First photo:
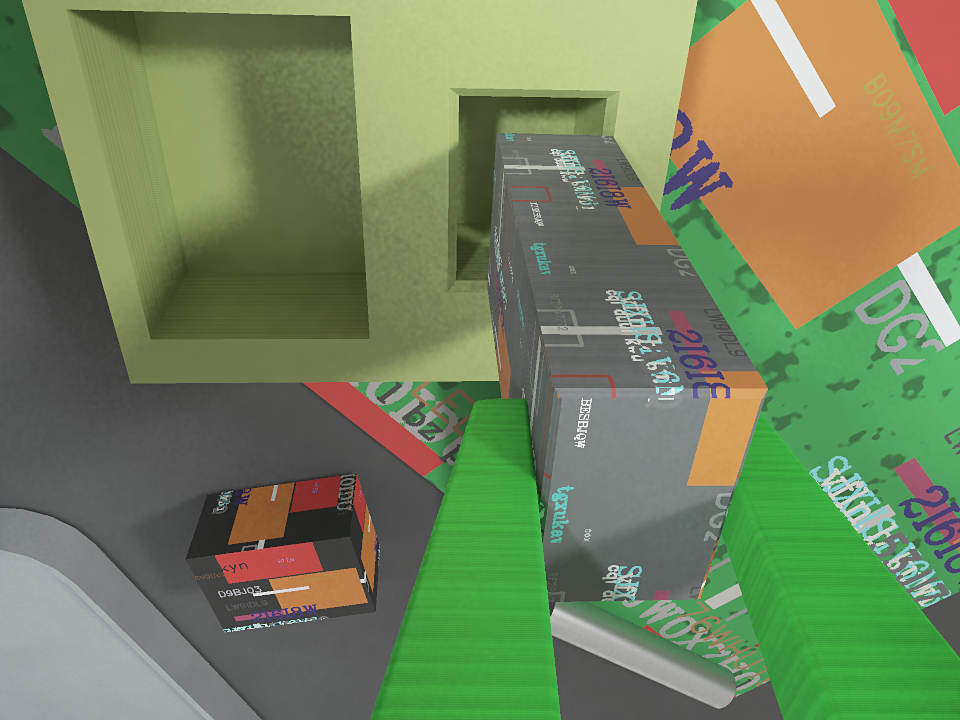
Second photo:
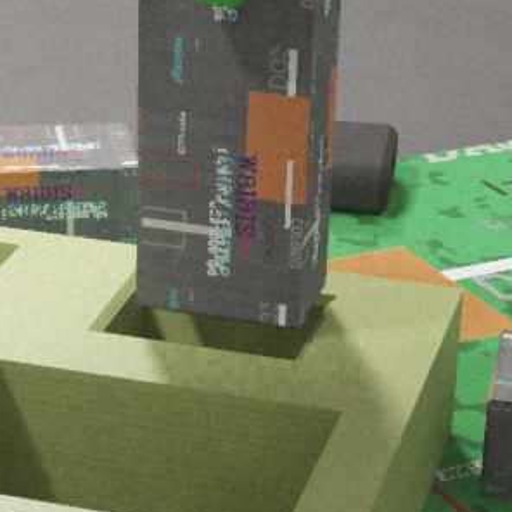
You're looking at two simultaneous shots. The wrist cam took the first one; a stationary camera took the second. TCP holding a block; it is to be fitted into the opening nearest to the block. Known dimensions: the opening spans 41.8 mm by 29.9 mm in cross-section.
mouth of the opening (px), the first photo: [527, 199]
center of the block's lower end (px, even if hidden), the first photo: [546, 215]
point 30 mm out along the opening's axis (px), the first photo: [545, 263]
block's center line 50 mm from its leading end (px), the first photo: [585, 343]
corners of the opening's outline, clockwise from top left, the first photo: [459, 98], [608, 101], [585, 284], [456, 284]
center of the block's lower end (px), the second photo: [231, 297]
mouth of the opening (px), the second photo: [214, 312]
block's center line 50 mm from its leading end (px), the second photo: [239, 72]
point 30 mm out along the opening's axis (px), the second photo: [218, 180]
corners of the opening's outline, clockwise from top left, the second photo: [142, 272], [326, 298], [293, 356], [98, 327]
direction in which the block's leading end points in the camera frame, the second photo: [-0.01, 0.91, 0.42]
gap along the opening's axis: 2.3 mm
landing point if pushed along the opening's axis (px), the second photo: [231, 306]
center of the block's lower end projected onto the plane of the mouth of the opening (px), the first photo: [544, 210]
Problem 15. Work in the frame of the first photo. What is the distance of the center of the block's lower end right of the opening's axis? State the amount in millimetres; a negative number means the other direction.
+2.8
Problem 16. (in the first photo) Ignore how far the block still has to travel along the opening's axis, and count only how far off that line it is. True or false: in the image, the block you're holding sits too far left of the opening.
False
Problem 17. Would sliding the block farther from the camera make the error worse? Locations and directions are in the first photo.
Yes
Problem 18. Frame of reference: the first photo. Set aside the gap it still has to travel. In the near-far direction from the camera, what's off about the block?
It's too far from the camera.
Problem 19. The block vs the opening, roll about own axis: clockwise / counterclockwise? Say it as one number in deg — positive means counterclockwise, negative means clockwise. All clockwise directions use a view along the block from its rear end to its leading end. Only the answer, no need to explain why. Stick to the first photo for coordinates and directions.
-1
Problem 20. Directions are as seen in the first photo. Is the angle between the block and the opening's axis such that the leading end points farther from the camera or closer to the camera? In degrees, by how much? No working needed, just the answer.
0°
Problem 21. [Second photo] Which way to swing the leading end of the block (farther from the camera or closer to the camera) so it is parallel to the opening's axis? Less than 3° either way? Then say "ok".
ok
